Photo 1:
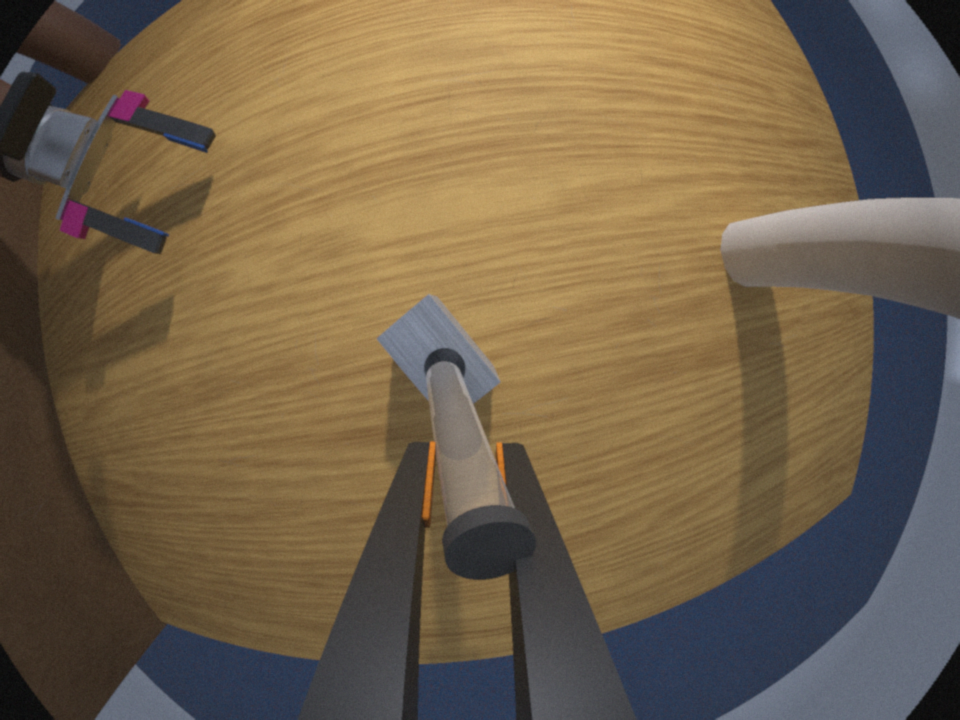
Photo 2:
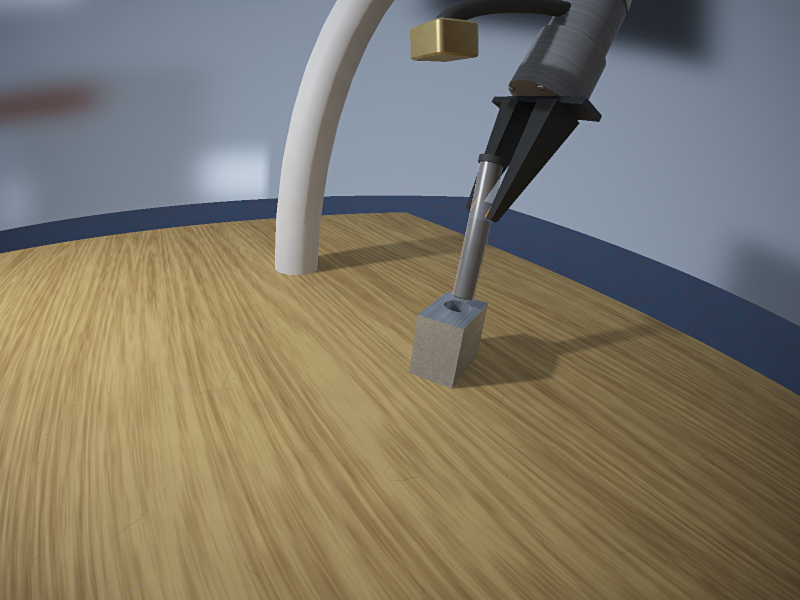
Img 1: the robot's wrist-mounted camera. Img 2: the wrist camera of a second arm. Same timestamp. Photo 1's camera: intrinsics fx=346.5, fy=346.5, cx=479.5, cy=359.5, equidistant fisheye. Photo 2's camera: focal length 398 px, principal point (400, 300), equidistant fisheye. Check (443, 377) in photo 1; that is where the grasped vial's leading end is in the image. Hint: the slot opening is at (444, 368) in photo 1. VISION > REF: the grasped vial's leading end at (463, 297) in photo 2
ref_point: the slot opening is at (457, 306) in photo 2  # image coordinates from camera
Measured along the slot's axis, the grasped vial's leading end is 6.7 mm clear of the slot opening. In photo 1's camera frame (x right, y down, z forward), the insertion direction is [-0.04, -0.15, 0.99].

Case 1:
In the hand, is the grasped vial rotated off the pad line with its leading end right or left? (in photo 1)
Left
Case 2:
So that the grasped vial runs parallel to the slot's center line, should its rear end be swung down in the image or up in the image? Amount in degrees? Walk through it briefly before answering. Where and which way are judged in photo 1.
Leading end at (443, 377)
50 mm back along its center line: (457, 431)
If it were straight, that would be at (433, 408)
The difference has a component of 24.0 px down in the image
At about 2.84 px/mm, that's 24.0 / 2.84 = 8.5 mm
Its rear end leans asin(8.5 / 50) = 10° that way, so its leading end points up in the image
Final answer: 10° up
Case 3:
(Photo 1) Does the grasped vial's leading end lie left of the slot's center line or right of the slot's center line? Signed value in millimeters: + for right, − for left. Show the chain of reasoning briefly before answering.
Leading end at (443, 377), slot at (444, 368)
Gap along the axis ≈ 6.7 mm
Pushed straight in, it lands at (444, 374)
Its miss has a component of 0.2 px left
Scale that way ≈ 2.05 px/mm
Offset = 0.2 / 2.05 = 0.1 mm
Final answer: -0.1
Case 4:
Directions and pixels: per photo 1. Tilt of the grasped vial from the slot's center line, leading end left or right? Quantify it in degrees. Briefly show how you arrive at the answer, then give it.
Leading end at (443, 377)
50 mm back along its center line: (457, 431)
If it were straight, that would be at (433, 408)
The difference has a component of 23.1 px right
At about 3.0 px/mm, that's 23.1 / 3.0 = 7.7 mm
Its rear end leans asin(7.7 / 50) = 9° that way, so its leading end points left
Final answer: 9° left
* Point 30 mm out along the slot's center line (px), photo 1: (439, 382)
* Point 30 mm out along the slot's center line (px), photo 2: (464, 267)
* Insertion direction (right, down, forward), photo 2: [-0.10, 0.91, 0.39]
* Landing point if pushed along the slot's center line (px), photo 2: (461, 306)
